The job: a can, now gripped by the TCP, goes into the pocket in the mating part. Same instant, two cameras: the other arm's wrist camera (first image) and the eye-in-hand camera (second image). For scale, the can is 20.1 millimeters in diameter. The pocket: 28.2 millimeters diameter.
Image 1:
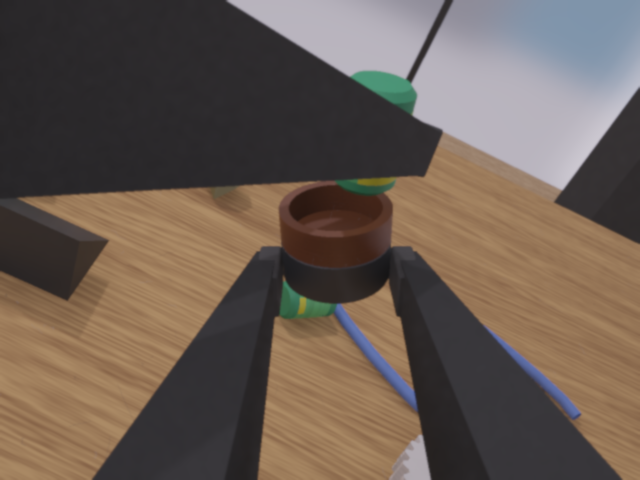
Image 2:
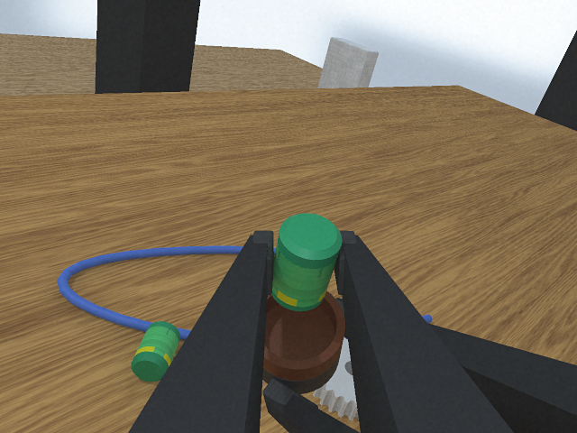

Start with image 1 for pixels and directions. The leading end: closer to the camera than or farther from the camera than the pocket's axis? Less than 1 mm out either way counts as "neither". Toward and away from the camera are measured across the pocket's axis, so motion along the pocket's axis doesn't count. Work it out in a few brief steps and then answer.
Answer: Image 1: leading end at (361, 181), pocket at (335, 206)
Image 2: leading end at (296, 290), pocket at (296, 322)
Let g be the gap along the axis, d the offset away from image 1's camera, and s the offset to the right in image 1
s ≈ 7.6 mm
In image 1 it looks 7.3 mm out along the axis: 0.87 g + 0.49 d - 0.01 s = 7.3
In image 2 it looks -0.4 mm across the axis (right is positive): -0.82 d + 0.58 s = -0.4
Solving: g = 5.2 mm, d = 5.9 mm
Final answer: Farther
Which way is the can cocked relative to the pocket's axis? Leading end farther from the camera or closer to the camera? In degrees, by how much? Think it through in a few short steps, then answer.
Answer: If it were straight, the can would be seen about 63° from end-on
It's seen about 61° from end-on
Its rear end leans 63 - 61 = 2° closer to the camera, so its leading end points farther from the camera
Final answer: Farther, 2°
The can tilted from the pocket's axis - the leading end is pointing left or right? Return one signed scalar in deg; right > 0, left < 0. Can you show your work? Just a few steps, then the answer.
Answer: Leading end at (361, 181)
30 mm back along its center line: (381, 85)
If it were straight, that would be at (362, 82)
The difference has a component of 18.4 px right
At about 3.72 px/mm, that's 18.4 / 3.72 = 4.9 mm
Its rear end leans asin(4.9 / 30) = 9° that way, so its leading end points left
Final answer: -9
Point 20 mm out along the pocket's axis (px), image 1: (334, 143)
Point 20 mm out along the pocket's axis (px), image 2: (297, 293)
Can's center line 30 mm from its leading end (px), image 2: (311, 233)
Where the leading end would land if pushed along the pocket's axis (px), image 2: (296, 298)
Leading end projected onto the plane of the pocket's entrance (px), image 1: (360, 196)
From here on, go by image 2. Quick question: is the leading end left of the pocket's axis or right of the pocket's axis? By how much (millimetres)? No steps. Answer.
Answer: Left, 0.4 mm
